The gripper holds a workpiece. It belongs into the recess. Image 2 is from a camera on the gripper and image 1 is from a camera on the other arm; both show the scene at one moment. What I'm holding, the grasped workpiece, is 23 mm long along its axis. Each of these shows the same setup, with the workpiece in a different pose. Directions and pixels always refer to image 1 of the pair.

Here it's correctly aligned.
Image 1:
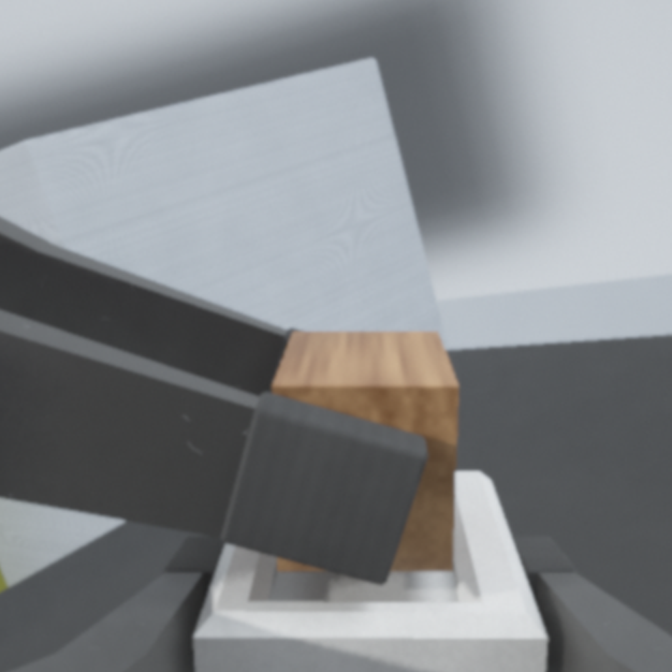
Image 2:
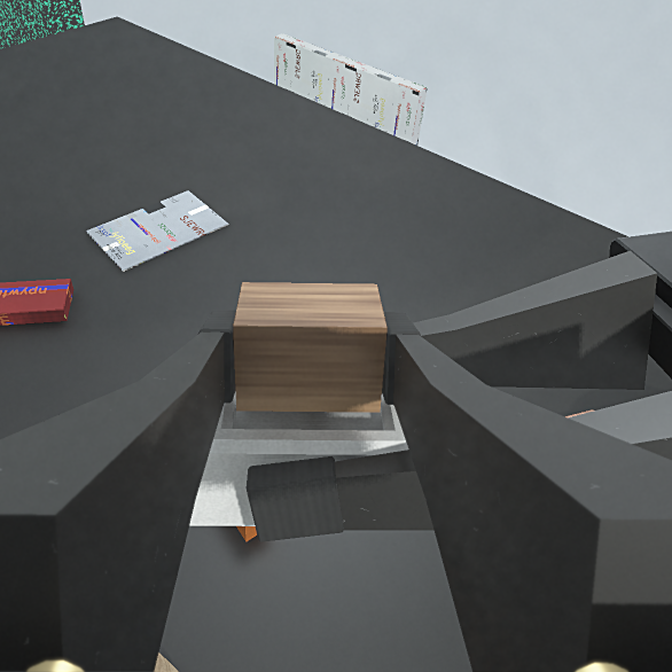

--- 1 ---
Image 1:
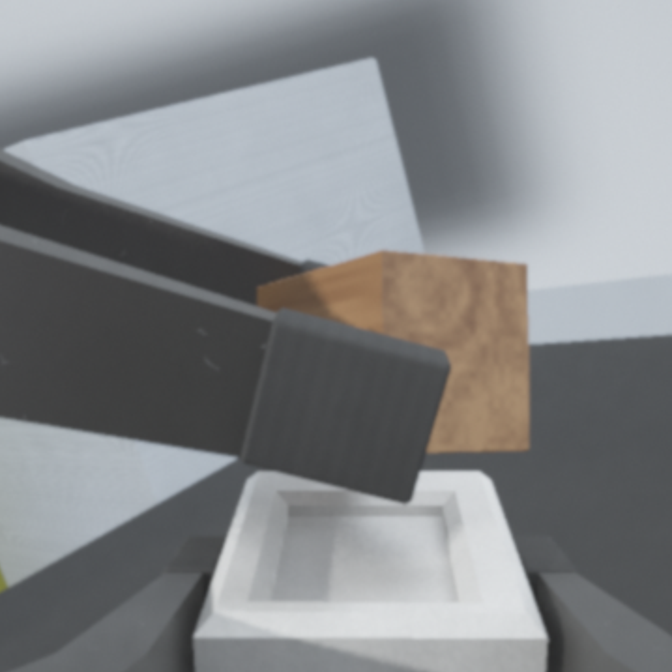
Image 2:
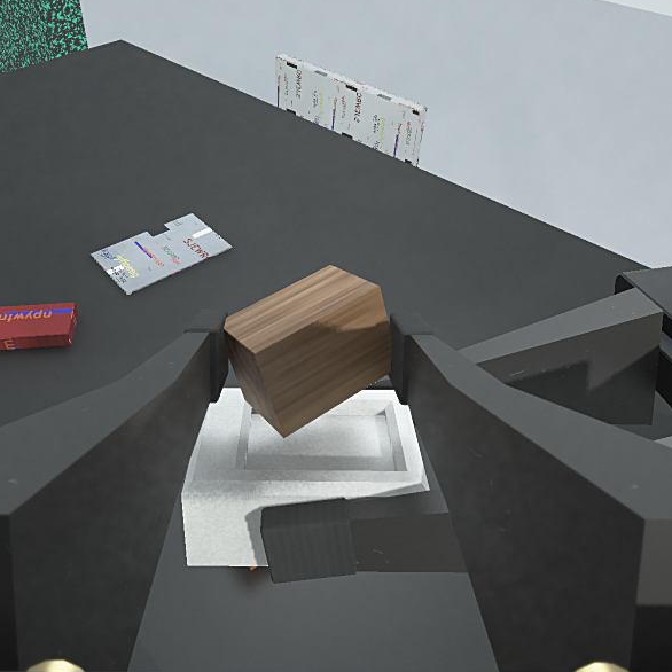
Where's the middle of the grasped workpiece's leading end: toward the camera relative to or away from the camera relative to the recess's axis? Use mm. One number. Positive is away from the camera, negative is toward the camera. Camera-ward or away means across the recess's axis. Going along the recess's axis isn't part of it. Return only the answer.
0.0

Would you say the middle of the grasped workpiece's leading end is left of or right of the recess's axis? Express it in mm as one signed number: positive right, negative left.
2.6

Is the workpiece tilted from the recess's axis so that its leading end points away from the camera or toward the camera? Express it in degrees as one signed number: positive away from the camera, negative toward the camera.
-16

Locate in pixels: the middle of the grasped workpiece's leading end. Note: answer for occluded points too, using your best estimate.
(384, 450)

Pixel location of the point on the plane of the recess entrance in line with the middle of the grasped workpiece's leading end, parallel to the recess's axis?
(384, 538)

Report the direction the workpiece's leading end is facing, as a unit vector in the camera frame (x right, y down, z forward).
[0.01, 1.00, 0.04]
